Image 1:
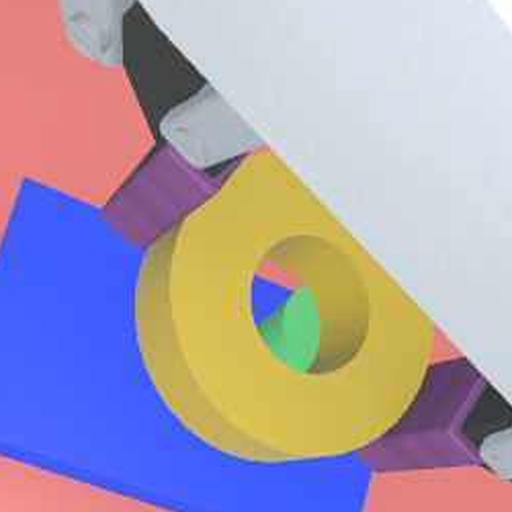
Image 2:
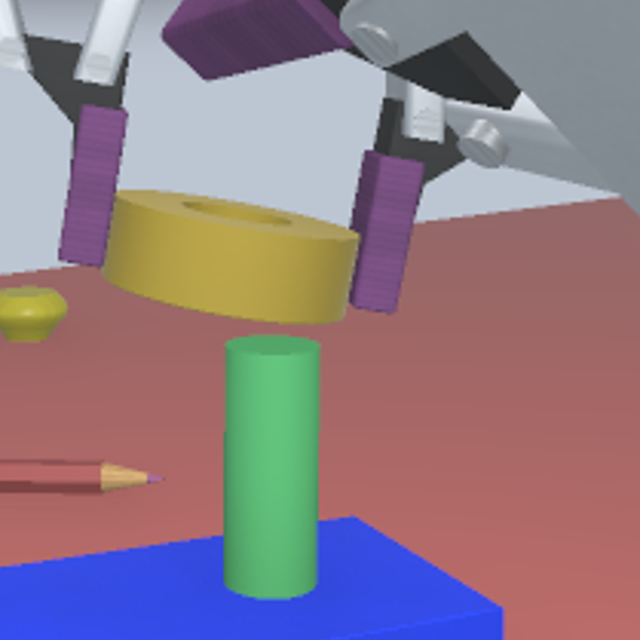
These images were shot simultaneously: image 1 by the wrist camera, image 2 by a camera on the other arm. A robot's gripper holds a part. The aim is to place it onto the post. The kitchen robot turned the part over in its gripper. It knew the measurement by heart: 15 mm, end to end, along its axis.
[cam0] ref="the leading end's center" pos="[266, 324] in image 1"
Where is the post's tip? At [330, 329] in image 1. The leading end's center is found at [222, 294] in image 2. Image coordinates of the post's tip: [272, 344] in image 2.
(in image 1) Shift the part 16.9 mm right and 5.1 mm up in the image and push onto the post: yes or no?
No. Swing the part's back end 8° left and 6° up in the image, pivoting on its leading end. Then make that move, and guide it straight on.
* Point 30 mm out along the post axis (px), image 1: [409, 269]
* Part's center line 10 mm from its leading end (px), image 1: [295, 312]
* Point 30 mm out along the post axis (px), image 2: [274, 191]
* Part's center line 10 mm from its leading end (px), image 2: [232, 240]
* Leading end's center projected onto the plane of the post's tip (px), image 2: [222, 360]
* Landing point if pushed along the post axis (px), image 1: [242, 346]
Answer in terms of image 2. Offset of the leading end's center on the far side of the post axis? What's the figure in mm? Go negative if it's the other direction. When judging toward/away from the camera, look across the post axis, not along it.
-14.9
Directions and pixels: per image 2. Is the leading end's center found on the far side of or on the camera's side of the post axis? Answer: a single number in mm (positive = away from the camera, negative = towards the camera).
-14.9
